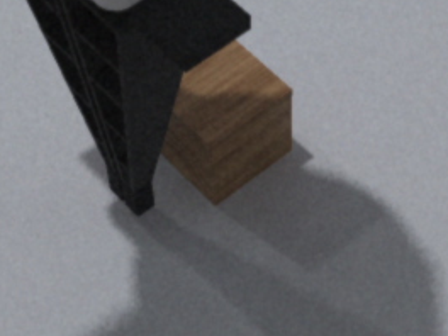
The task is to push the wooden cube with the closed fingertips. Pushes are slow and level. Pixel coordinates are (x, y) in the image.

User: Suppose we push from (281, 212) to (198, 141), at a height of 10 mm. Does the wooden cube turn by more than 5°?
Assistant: Yes
